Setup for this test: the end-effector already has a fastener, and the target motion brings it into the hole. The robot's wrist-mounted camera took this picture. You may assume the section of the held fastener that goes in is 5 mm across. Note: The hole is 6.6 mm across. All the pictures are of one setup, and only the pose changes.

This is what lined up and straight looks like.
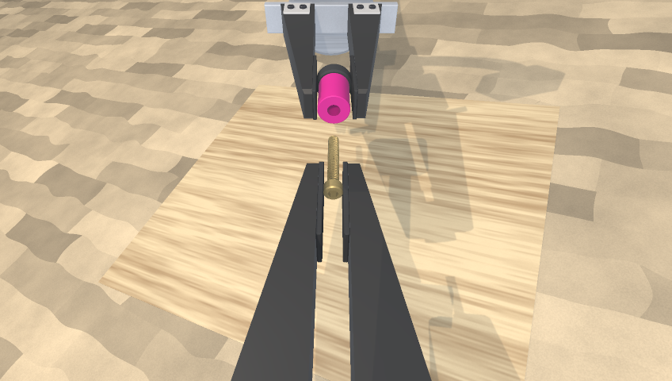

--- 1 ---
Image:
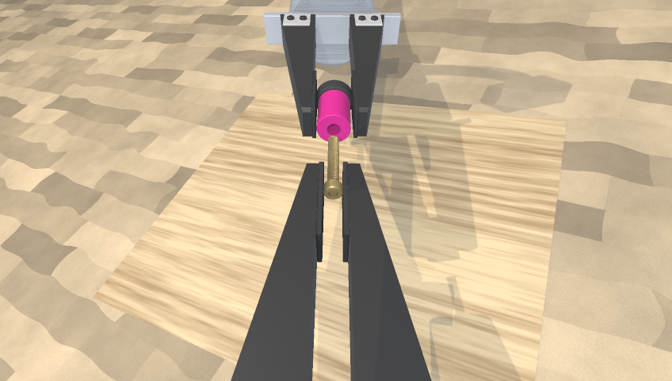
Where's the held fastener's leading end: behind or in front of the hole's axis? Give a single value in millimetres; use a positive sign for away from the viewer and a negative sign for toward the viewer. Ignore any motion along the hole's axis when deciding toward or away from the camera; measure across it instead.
-2.2

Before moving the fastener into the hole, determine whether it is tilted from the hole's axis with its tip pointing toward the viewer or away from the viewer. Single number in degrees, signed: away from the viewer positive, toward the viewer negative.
0

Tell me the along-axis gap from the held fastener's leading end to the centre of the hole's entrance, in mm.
10.3
